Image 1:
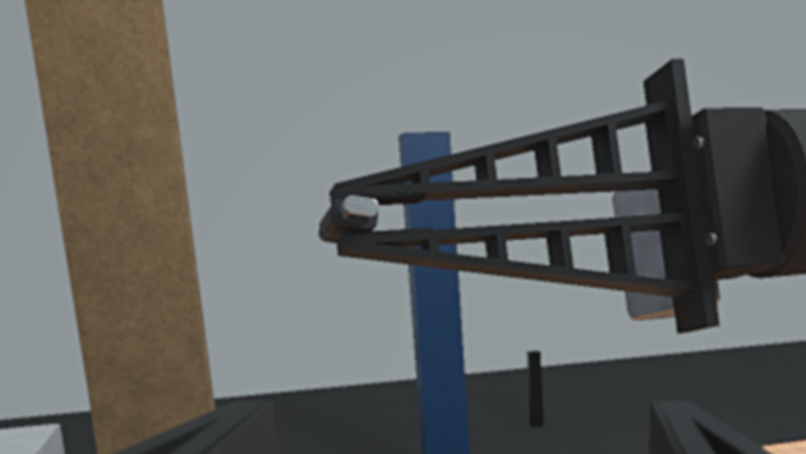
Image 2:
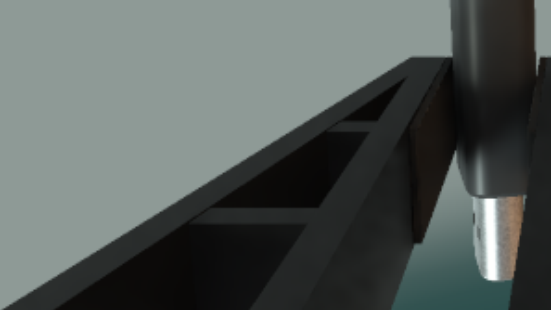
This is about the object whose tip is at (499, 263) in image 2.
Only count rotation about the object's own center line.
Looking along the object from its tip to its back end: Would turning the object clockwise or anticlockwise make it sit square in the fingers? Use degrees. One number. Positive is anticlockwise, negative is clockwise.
13
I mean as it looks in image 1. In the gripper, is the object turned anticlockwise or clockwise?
Clockwise
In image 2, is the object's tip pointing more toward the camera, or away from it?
Away
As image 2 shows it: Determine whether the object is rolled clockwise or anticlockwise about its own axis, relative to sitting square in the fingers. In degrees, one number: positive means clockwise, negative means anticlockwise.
-13
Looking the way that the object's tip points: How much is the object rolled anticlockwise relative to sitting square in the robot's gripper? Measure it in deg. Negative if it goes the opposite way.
13
